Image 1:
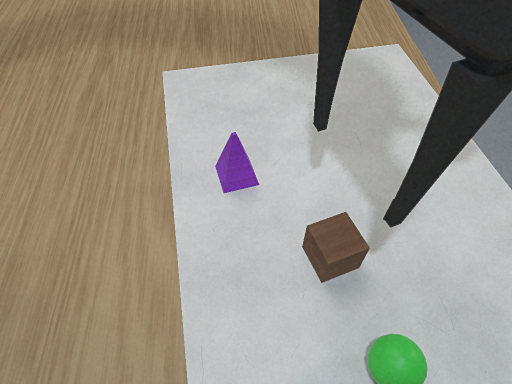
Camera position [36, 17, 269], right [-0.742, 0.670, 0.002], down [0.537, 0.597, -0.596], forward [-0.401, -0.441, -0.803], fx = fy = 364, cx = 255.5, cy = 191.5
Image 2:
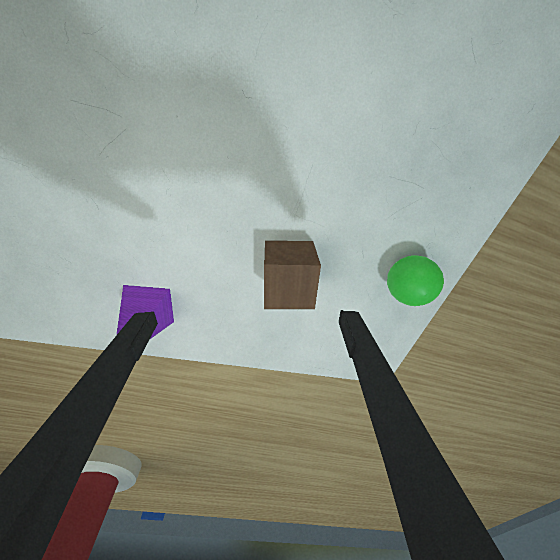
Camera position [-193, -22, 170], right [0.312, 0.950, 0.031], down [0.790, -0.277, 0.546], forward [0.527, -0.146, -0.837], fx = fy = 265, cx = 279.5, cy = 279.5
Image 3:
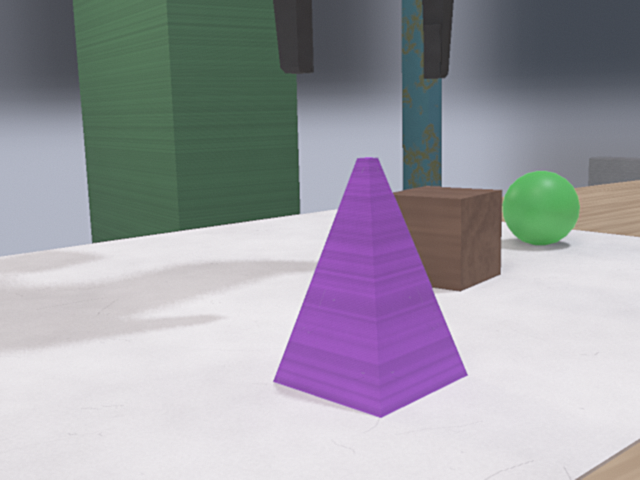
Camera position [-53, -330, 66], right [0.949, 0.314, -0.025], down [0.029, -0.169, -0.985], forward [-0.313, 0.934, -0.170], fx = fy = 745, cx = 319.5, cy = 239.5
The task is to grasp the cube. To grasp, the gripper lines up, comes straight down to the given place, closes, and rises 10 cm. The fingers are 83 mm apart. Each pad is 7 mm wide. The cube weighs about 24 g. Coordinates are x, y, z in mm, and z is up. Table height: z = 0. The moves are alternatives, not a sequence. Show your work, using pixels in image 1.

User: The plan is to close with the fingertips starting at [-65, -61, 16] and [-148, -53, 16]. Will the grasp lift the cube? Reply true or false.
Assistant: Open fingertips: [285, 256] and [361, 204]
Their height above the table: 16 mm
Way in: clear.
The fingers overlap it by 18 mm from their tips.
They meet a corner or a slope.
That's too steep for friction to hold.
Answer: false

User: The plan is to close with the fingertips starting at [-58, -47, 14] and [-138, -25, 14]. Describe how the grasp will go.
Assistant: Open fingertips: [290, 276] and [380, 233]
Their height above the table: 14 mm
Way in: clear.
The fingers overlap it by 20 mm from their tips.
Width at the pads: 33 mm
Once gripped, the pads press on it head-on.
Weight: about 24 g
Center of mass: [333, 247], 5 mm horizontally from the middle of where it's gripped
The pads can hold that.
Answer: It's held firmly, and lifts cleanly.
